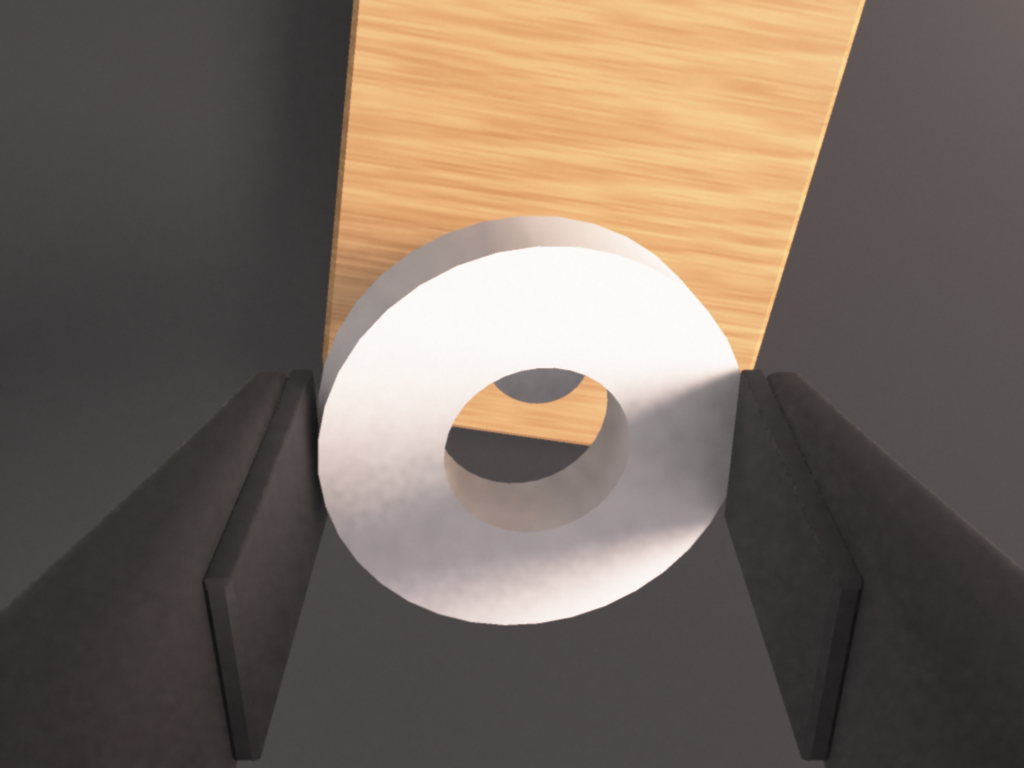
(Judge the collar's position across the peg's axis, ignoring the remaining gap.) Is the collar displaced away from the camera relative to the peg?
Yes
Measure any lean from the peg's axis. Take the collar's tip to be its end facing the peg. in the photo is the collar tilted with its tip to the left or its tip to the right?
left
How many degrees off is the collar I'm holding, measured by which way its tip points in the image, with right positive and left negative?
-10°
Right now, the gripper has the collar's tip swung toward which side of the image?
Left
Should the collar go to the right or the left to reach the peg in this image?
The right
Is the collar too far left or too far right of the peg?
left
